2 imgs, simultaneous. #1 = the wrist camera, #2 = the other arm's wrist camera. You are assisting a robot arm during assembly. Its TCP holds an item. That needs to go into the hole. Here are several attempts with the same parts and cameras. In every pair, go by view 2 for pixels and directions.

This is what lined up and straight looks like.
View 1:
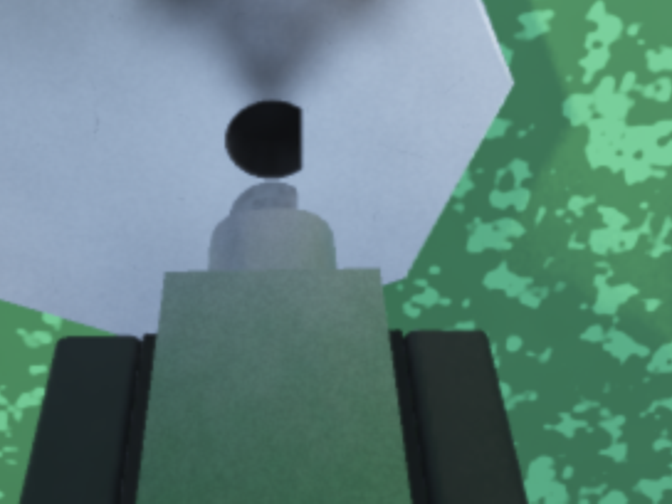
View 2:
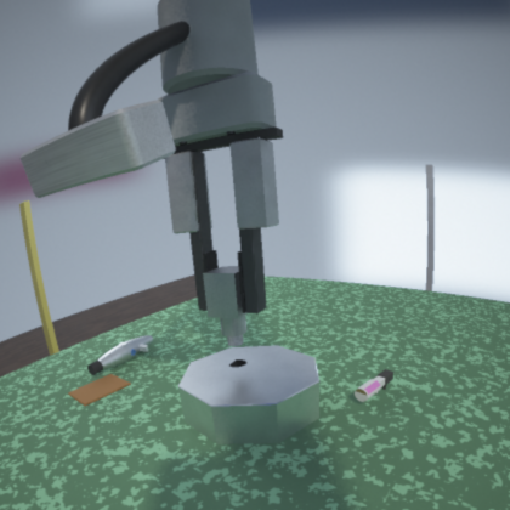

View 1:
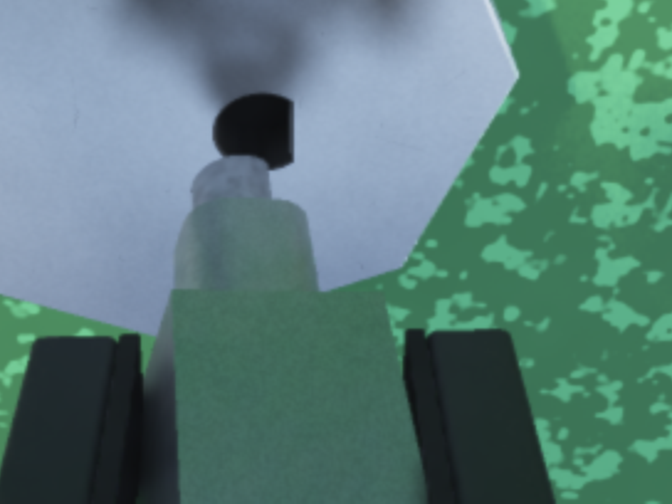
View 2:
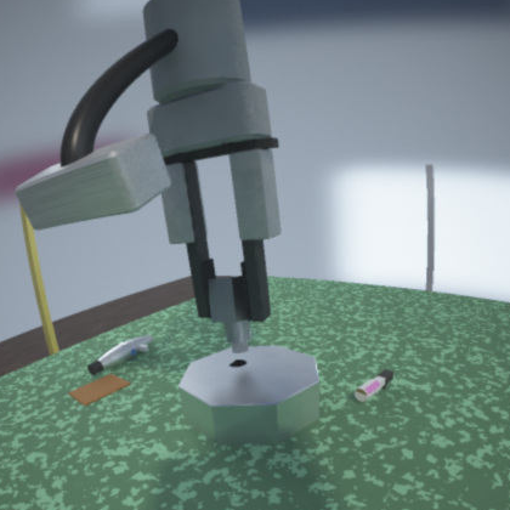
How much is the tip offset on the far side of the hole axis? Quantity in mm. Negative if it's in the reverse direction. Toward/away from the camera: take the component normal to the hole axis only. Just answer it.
-2.1
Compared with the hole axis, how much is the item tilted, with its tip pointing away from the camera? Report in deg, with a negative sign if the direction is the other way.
-12
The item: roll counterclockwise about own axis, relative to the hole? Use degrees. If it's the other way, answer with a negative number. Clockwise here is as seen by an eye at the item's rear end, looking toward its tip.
-13
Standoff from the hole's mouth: 9.3 mm

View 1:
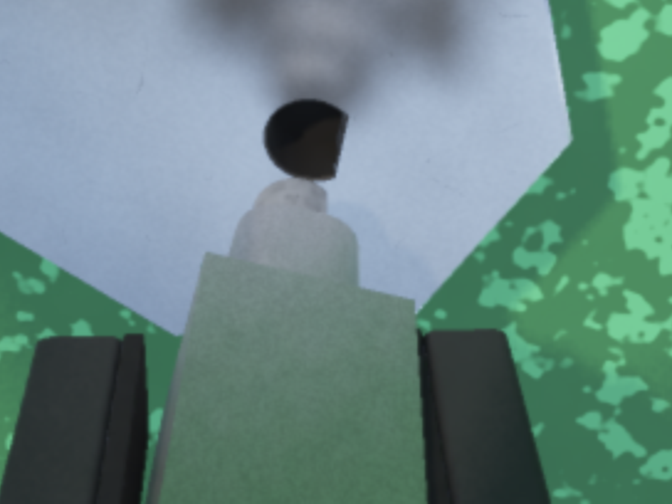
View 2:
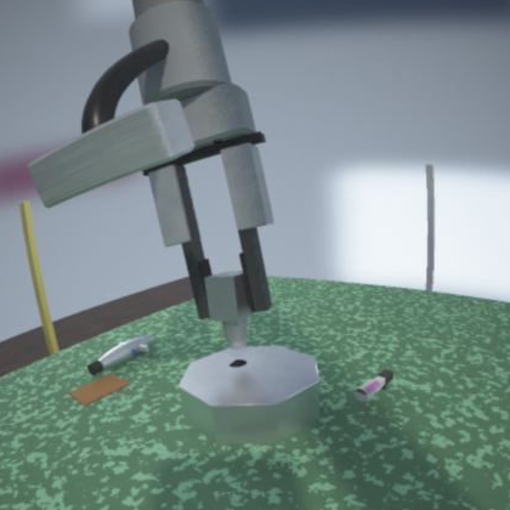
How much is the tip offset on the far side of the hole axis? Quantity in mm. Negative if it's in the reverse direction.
1.8
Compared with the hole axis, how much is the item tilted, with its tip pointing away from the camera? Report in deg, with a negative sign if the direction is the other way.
-4
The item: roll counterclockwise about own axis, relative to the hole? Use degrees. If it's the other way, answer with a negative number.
-3
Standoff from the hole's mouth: 11.4 mm

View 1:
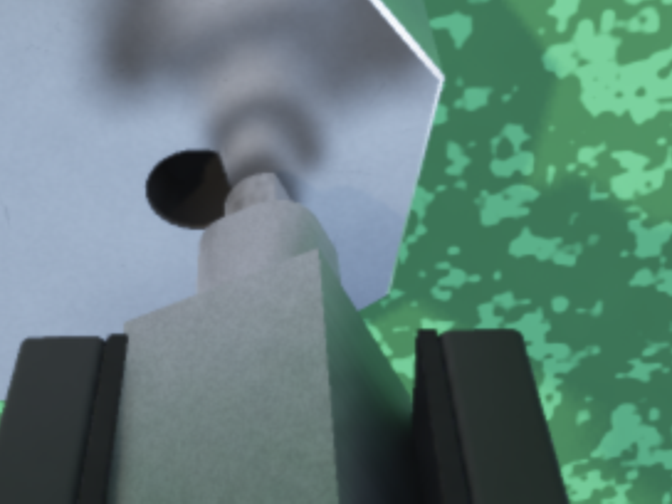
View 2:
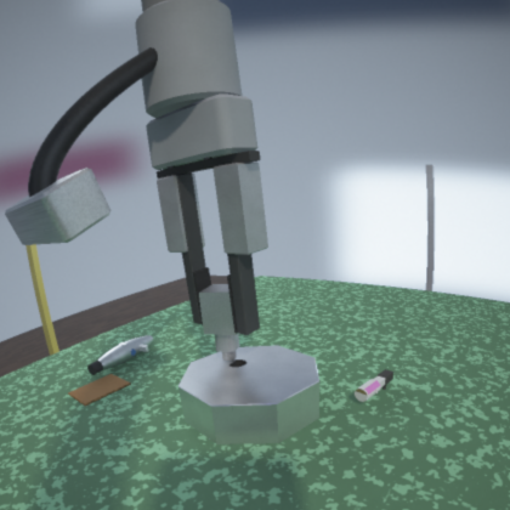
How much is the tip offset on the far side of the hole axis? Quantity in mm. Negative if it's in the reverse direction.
7.3
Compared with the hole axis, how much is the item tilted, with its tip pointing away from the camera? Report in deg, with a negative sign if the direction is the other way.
0
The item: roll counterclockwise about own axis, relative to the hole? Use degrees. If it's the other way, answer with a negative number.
11
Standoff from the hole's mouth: 1.7 mm

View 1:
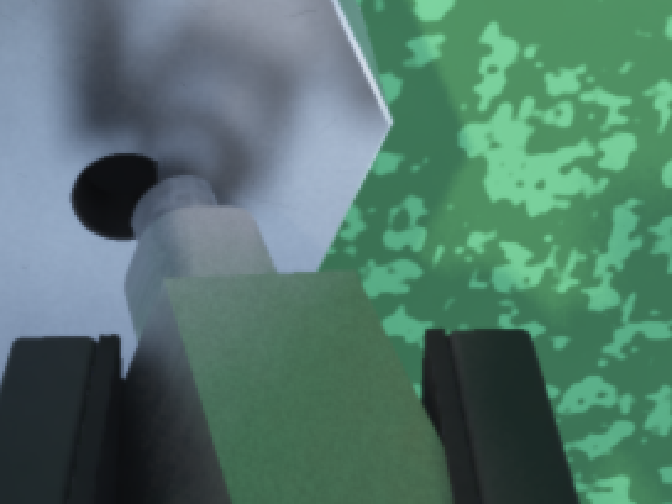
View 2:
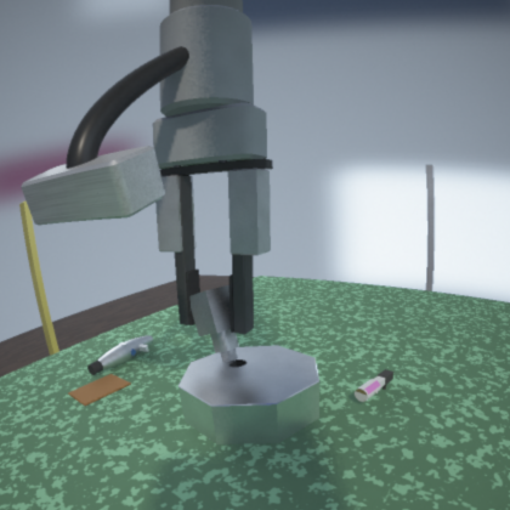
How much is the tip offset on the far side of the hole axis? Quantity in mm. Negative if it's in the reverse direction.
4.3
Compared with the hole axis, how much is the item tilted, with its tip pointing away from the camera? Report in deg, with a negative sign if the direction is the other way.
-14
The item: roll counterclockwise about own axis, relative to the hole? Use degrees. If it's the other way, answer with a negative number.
-19
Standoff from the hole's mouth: 1.1 mm

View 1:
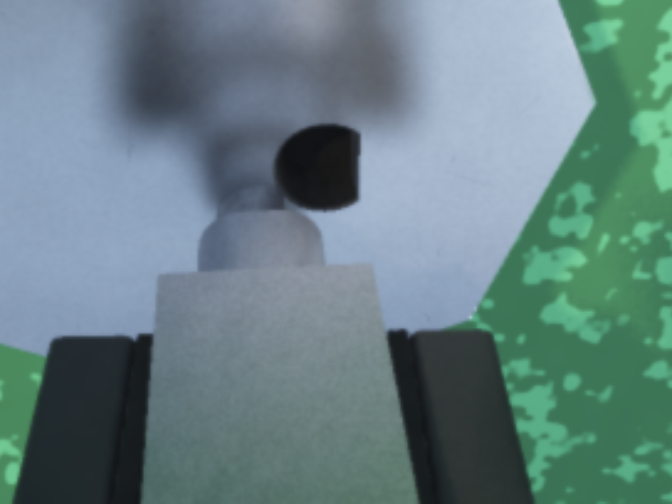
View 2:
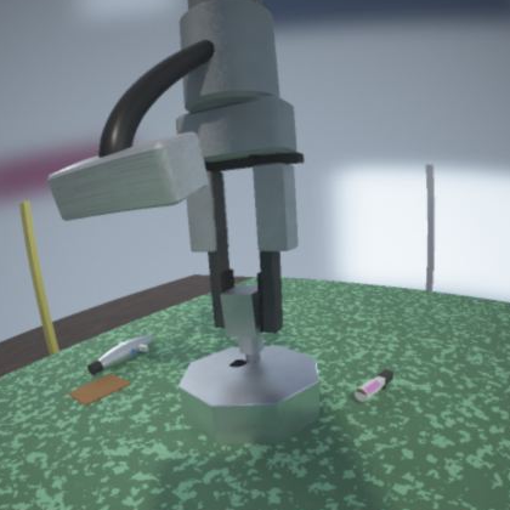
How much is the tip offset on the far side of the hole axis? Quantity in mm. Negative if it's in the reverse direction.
2.2
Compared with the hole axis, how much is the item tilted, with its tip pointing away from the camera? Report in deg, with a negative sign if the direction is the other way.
0
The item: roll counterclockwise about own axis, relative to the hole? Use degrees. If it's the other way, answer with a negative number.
0
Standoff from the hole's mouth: 0.3 mm
